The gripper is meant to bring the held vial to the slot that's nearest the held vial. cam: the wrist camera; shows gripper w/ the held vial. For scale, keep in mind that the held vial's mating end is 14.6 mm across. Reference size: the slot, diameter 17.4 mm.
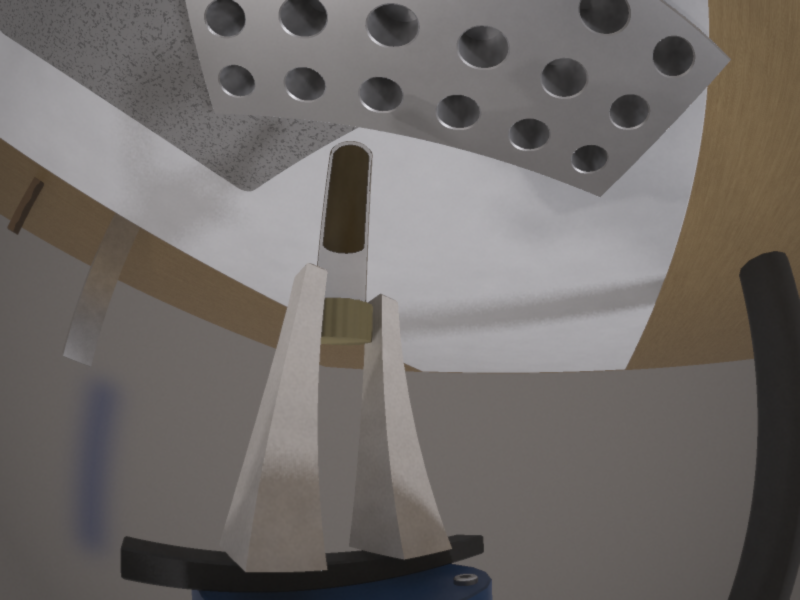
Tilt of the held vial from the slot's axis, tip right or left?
Left

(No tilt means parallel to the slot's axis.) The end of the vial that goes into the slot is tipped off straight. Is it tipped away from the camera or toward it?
toward

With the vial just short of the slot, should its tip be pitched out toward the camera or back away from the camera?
Back away from the camera

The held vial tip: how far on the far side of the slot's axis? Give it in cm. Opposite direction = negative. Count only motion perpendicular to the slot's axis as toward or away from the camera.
0.26

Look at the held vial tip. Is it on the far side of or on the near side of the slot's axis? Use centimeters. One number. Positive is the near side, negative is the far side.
-0.26

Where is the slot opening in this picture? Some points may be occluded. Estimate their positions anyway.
[380, 95]

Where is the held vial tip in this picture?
[351, 153]

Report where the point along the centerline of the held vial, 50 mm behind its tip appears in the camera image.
[340, 296]

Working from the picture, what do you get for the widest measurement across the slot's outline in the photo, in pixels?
43 px

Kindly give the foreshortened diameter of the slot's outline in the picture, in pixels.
34 px

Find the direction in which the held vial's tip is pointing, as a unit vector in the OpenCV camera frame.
[0.00, -0.97, 0.24]

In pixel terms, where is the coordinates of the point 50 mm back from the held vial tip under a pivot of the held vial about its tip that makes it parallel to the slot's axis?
[311, 287]

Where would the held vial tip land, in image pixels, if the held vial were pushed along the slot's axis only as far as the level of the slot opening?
[371, 97]

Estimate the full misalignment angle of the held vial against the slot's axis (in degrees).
11°
